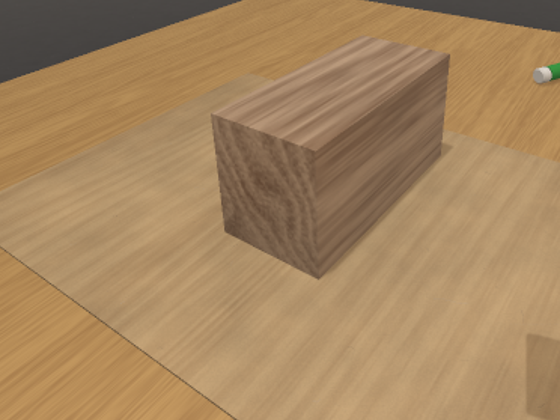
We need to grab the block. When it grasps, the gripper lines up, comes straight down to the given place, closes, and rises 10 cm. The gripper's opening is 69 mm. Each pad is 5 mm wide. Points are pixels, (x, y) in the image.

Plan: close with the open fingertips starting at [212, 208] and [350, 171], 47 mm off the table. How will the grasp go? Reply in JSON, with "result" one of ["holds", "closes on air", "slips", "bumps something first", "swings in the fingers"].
{"result": "bumps something first"}
